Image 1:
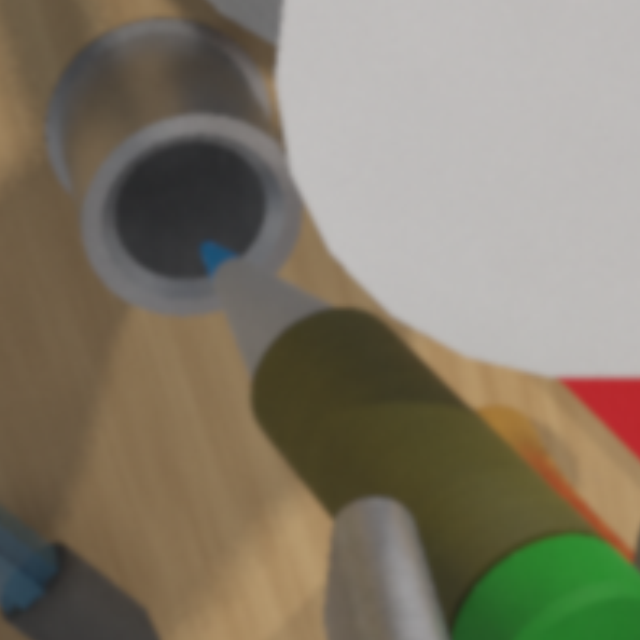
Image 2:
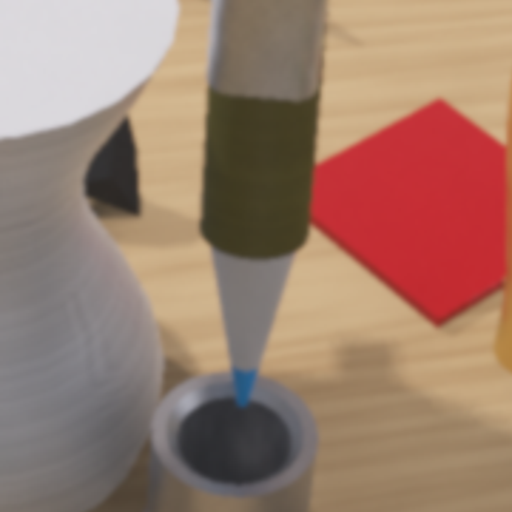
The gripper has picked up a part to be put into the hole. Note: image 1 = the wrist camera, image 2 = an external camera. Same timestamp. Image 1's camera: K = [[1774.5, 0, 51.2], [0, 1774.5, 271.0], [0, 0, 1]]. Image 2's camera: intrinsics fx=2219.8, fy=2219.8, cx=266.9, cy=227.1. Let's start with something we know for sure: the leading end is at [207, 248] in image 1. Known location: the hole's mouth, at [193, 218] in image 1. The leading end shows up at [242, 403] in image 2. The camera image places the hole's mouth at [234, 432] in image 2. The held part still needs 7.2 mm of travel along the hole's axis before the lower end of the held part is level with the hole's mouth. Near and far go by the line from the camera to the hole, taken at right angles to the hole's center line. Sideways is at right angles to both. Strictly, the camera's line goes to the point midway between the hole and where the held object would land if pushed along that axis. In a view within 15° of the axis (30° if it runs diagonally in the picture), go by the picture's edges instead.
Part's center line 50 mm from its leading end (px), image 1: [381, 441]
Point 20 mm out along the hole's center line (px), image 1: [219, 288]
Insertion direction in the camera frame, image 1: [-0.09, -0.46, 0.88]
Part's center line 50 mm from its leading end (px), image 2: [259, 160]
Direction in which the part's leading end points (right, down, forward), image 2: [-0.06, 0.85, 0.52]
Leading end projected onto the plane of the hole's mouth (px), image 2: [239, 430]
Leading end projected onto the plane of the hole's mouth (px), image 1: [198, 223]
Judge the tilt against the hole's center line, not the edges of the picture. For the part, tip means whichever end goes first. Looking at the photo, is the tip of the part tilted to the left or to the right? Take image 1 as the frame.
To the left.
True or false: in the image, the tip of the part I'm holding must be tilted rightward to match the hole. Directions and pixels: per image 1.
True
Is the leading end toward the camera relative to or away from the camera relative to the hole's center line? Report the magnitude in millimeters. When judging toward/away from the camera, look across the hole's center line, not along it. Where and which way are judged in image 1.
Away, 1 mm
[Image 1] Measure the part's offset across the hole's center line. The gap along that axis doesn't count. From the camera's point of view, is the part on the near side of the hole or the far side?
The far side.
